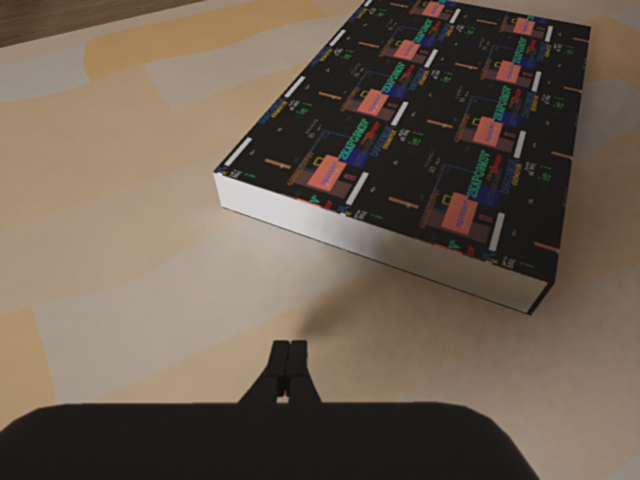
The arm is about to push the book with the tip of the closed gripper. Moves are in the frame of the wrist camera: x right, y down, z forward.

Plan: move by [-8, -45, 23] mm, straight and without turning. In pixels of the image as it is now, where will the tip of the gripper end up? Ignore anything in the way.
[273, 224]

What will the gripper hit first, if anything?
Nothing

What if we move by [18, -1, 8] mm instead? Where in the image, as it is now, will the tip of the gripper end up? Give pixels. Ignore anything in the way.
[339, 340]

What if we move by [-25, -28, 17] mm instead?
[228, 267]

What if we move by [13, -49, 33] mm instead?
[326, 216]
